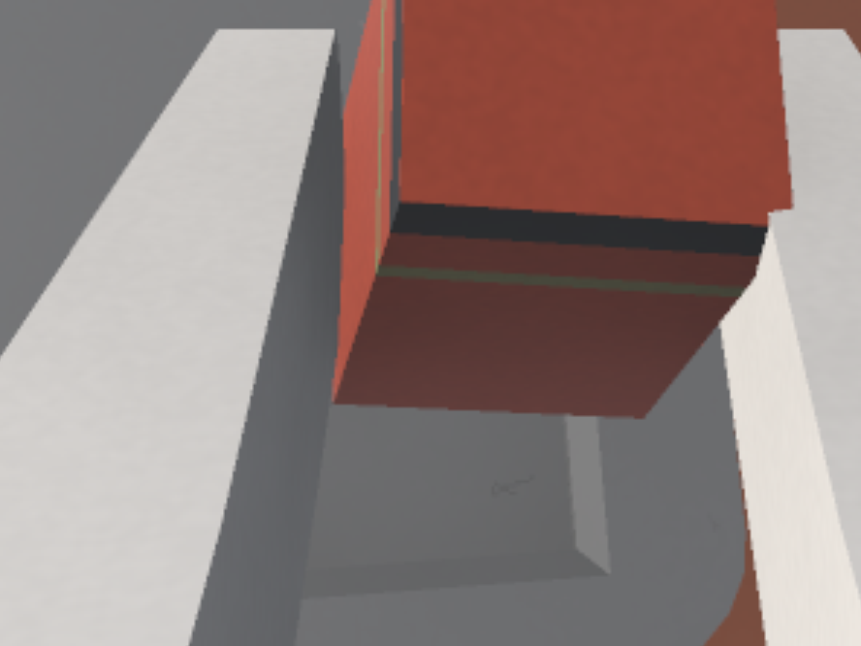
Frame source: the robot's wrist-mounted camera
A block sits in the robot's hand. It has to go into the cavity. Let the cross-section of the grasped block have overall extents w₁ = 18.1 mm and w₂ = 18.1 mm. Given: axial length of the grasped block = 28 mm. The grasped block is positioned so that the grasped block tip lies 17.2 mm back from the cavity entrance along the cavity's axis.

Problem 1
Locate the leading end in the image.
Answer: (489,265)
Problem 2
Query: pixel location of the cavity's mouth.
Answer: (391,383)
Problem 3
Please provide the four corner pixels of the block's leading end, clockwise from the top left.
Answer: (342,118), (630,139), (643,418), (332,404)
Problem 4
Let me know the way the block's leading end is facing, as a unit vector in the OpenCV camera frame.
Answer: [-0.19, 0.46, 0.86]
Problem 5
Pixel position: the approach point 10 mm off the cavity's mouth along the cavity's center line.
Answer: (381,355)
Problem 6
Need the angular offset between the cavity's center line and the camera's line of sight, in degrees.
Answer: 11°
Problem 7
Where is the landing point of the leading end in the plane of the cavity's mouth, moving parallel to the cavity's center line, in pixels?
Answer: (493,323)
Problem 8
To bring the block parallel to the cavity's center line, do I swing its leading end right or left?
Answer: Right
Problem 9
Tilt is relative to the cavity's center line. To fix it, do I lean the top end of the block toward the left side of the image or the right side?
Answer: Left side
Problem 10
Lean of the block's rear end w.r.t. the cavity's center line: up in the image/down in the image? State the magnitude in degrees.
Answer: Up, 9°
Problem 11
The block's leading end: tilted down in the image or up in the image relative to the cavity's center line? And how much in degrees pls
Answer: Down, 9°
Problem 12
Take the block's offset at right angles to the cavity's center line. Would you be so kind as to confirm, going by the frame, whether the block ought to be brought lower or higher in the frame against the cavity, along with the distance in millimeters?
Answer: Lower, 4.1 mm
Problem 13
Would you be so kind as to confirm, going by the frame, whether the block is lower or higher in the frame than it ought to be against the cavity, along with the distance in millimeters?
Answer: Higher, 4.1 mm
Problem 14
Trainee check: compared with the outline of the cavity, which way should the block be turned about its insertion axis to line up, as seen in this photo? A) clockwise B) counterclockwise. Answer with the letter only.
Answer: B
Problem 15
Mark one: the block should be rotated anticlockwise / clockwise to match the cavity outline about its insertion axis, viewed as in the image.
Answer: anticlockwise
